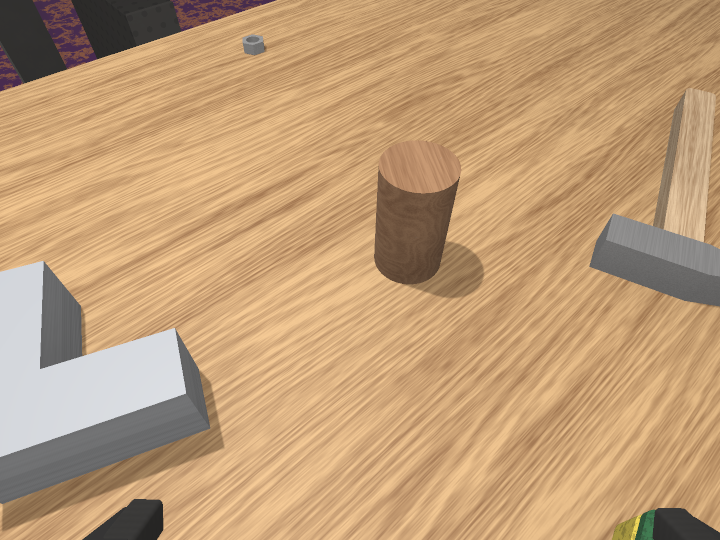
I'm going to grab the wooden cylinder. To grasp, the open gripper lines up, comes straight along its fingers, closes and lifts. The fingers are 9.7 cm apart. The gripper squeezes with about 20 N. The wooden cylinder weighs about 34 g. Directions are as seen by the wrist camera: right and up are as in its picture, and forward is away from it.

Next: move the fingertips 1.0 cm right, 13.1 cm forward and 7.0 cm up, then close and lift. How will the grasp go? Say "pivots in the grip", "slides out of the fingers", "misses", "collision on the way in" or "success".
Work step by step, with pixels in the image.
Open fingertips: [299, 225] and [501, 228]
Their height above the table: 2.3 cm
Way in: clear.
The fingers overlap it by 2.6 cm from their tips.
Width at the pads: 3.4 cm
Once gripped, the pads press on it head-on.
Weight: about 34 g
Center of mass: [412, 216]
The pads can hold that.
Answer: success

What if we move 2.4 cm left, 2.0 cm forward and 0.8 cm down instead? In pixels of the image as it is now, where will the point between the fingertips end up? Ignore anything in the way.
[299, 506]

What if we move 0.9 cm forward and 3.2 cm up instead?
[403, 351]

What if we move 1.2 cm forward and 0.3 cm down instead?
[402, 503]
